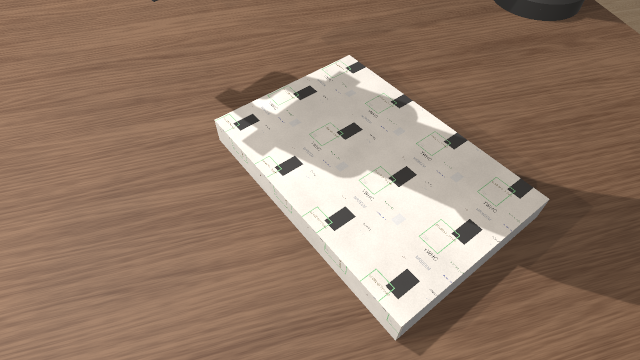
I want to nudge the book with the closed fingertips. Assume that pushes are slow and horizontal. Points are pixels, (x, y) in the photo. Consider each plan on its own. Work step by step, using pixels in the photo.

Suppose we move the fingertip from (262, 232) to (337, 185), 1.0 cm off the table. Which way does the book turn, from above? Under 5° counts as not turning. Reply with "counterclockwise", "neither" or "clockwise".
Center of mass: (367, 166)
The line of the push goes through the center of mass.
That leaves almost no lever to turn it.
Answer: neither

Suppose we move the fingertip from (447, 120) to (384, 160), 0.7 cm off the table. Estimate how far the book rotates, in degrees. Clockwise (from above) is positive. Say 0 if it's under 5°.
Center of mass: (367, 166)
Looking along the push, its line passes 0.2 cm left of the center of mass.
That leaves almost no lever to turn it.
Answer: 0

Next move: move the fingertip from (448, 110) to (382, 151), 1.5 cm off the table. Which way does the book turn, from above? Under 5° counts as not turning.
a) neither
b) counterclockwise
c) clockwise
Center of mass: (367, 166)
Looking along the push, its line passes 0.1 cm right of the center of mass.
That leaves almost no lever to turn it.
Answer: a

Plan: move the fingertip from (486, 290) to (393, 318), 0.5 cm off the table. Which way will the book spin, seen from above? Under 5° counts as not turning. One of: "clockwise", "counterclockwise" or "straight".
Center of mass: (367, 166)
Looking along the push, its line passes 9.9 cm left of the center of mass.
Pushing on the left turns it clockwise.
Answer: clockwise

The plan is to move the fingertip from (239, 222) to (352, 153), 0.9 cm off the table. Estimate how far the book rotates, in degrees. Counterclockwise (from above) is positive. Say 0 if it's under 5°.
Center of mass: (367, 166)
Looking along the push, its line passes 1.6 cm left of the center of mass.
Pushing on the left turns it clockwise.
Answer: -11
